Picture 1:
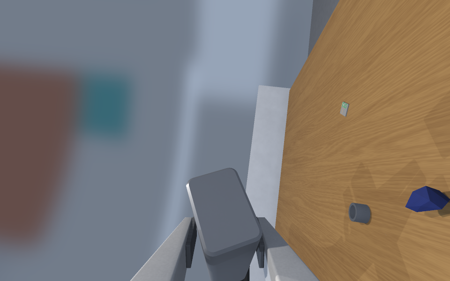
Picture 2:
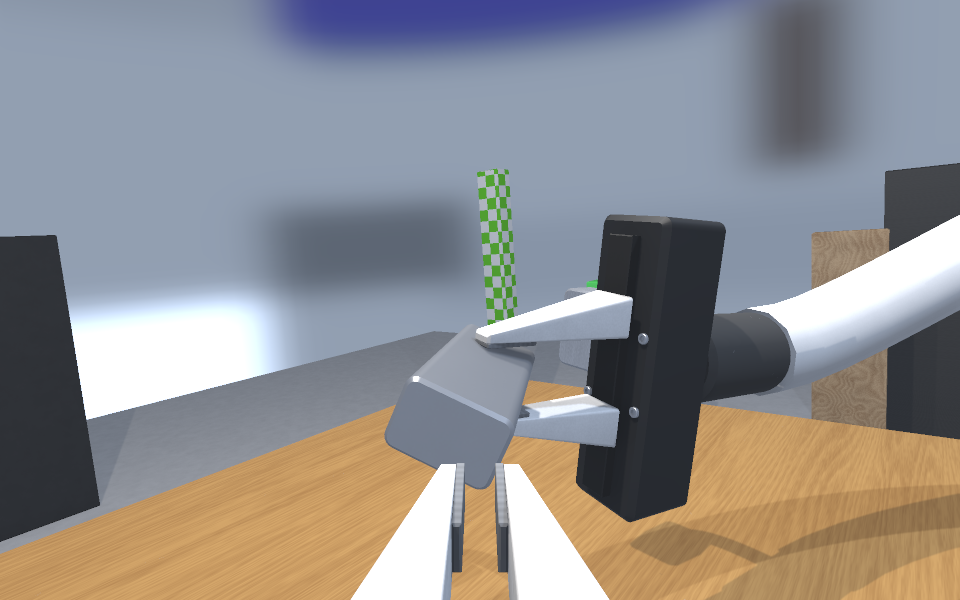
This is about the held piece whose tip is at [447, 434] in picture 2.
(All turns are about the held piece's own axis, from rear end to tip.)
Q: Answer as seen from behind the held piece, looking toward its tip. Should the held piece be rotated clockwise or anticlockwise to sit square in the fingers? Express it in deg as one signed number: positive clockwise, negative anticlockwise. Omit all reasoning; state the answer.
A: 19
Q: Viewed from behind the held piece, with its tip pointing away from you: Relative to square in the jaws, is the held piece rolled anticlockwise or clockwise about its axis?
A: Anticlockwise
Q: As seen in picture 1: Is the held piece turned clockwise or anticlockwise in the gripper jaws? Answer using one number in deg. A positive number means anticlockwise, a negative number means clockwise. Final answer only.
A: 19
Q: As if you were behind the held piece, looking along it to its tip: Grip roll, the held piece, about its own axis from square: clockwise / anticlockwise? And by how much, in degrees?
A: Anticlockwise, 19°
